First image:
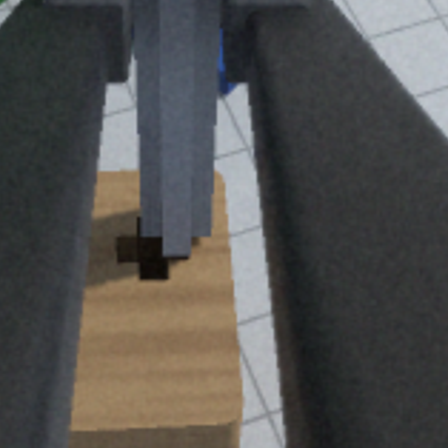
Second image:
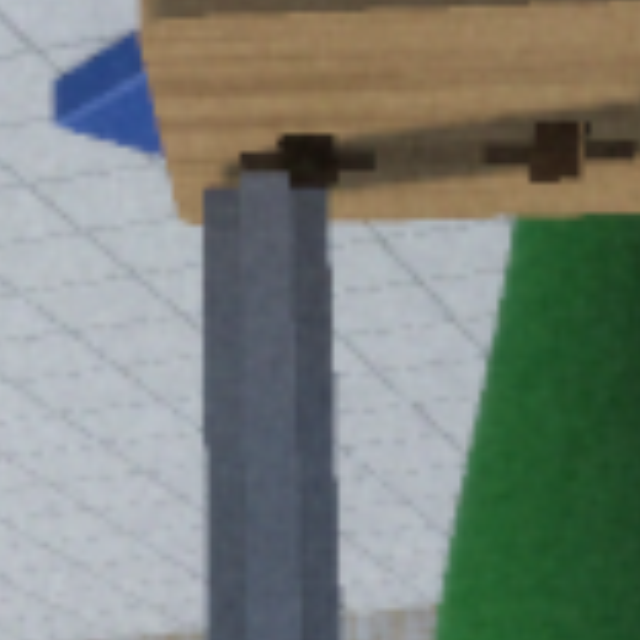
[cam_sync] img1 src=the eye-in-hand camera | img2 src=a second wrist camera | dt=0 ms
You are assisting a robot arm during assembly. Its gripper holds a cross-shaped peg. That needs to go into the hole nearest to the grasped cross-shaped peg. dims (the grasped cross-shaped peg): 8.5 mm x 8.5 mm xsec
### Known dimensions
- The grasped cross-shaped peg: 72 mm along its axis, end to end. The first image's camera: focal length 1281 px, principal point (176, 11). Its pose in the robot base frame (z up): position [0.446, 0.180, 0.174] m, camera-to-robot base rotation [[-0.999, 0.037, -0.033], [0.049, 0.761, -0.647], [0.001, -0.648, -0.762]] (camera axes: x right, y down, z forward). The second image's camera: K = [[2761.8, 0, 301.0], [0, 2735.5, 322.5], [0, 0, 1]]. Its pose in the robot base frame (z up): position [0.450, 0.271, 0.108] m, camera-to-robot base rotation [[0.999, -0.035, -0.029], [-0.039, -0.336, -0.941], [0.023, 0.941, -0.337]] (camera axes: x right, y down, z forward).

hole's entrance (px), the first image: (152, 248)
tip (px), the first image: (176, 226)
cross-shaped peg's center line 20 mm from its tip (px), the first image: (176, 132)
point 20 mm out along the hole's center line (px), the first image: (150, 156)
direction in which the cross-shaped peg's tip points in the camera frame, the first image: [0.00, 0.65, 0.76]
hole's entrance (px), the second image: (308, 161)
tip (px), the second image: (265, 191)
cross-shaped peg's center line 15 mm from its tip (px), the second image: (269, 401)
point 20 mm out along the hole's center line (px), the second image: (315, 445)
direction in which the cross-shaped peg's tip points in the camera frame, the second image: [-0.02, -0.94, 0.34]
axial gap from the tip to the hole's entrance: 1 mm
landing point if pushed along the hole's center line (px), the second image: (264, 175)
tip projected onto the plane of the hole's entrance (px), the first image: (176, 231)

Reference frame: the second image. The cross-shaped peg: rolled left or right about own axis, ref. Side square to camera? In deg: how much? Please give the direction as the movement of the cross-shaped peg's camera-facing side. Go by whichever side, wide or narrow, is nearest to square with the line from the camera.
0.3 deg right

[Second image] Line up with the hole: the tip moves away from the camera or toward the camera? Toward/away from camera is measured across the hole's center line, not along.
toward

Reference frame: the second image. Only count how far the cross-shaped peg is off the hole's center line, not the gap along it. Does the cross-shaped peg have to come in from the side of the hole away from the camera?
Yes
